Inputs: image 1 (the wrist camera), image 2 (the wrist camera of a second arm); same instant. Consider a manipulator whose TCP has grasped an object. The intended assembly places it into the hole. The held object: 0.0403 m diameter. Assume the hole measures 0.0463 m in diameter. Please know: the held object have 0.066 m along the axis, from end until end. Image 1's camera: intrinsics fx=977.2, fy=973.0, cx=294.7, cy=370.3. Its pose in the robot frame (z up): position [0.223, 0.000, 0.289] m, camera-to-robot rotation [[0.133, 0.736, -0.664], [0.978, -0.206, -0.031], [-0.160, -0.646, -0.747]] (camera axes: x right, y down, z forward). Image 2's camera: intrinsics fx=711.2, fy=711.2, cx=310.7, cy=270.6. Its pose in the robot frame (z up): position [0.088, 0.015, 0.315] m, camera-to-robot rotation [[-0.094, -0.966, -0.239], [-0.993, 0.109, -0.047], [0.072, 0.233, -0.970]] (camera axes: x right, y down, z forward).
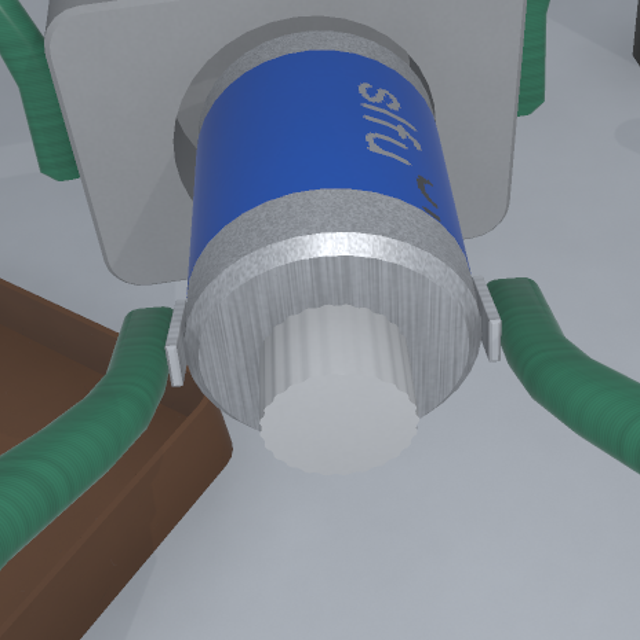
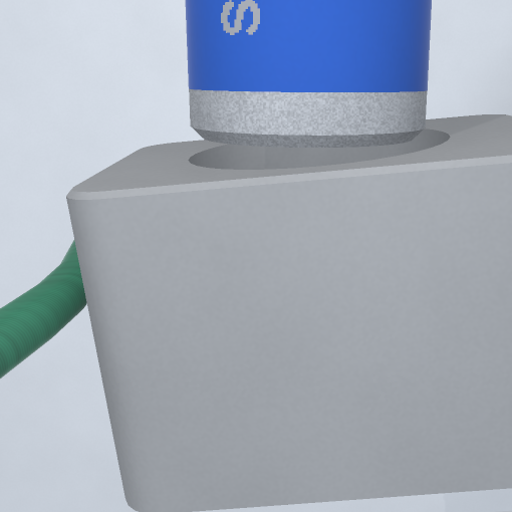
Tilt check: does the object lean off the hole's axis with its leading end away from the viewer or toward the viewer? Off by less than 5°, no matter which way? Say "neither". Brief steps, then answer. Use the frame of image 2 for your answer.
If it were straight, the object would be seen about 83° from end-on
It's seen about 85° from end-on
Its rear end leans 85 - 83 = 2° away from the viewer, so its leading end points toward the viewer
Answer: neither
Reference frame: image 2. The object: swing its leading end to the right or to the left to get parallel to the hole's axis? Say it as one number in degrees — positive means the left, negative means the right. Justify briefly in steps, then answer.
Leading end at (307, 137)
20 mm back along its center line: (308, 15)
If it were straight, that would be at (296, 16)
The difference has a component of 11.7 px to the right
At about 6.01 px/mm, that's 11.7 / 6.01 = 1.9 mm
Its rear end leans asin(1.9 / 20) = 5° that way, so its leading end points to the left
Answer: -5
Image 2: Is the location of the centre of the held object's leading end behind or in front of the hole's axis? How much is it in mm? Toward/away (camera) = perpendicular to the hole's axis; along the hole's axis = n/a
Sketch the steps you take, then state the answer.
Image 2: leading end at (307, 137), hole at (318, 145)
Image 1: leading end at (316, 134), hole at (306, 143)
Let g be the gap along the axis, d the offset away from image 2's camera, and s the offset to the right in image 2
s ≈ -1.7 mm
In image 2 it looks 1.6 mm out along the axis: 0.99 g + 0.13 d = 1.6
In image 1 it looks -1.0 mm out along the axis: 0.53 g + 0.84 d - 0.1 s = -1.0
Solving: g = 2.0 mm, d = -2.6 mm
Answer: in front, 2.6 mm
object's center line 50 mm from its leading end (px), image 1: (332, 338)
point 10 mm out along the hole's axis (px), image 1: (313, 174)
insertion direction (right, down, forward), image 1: [-0.12, -0.69, 0.71]
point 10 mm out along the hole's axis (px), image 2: (313, 88)
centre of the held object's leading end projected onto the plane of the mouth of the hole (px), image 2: (308, 148)
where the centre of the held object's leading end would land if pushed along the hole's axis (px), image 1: (314, 128)
